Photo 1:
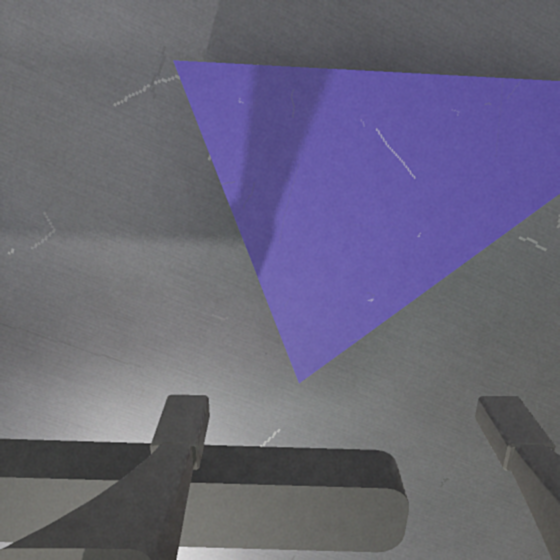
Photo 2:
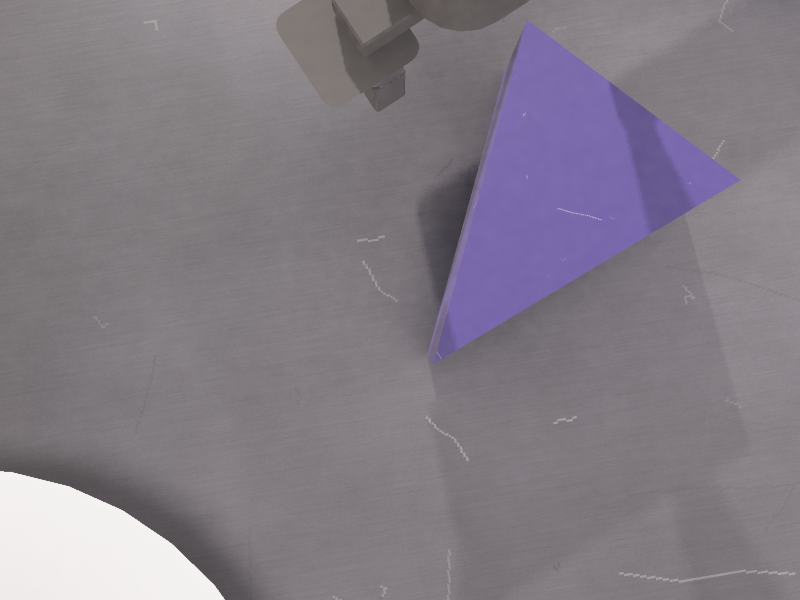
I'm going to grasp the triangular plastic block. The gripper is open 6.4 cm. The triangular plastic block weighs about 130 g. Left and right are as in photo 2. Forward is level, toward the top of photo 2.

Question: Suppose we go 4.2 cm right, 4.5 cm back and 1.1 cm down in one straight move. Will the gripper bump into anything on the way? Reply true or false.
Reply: true
